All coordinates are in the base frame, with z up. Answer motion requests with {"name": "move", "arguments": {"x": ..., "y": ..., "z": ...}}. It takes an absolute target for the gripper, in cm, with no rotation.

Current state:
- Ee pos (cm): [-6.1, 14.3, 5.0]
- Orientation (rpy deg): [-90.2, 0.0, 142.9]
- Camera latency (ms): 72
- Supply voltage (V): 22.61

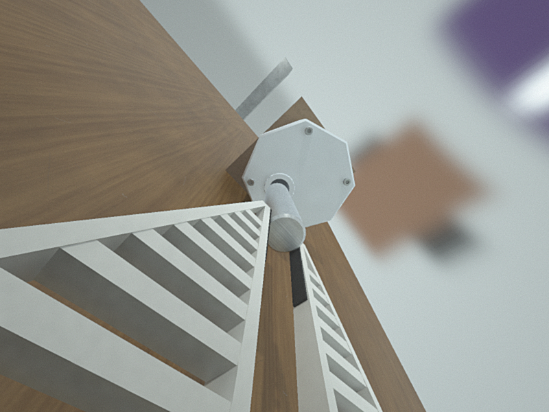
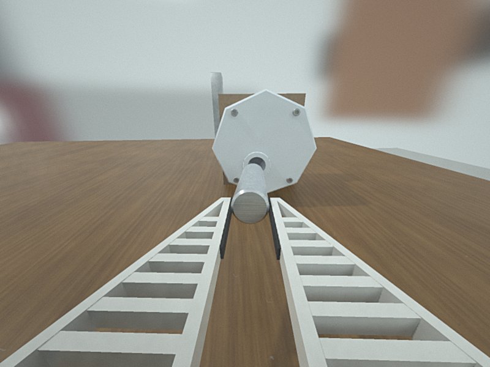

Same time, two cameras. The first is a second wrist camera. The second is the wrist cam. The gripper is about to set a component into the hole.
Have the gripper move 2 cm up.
{"name": "move", "arguments": {"x": -6.1, "y": 14.3, "z": 7.0}}
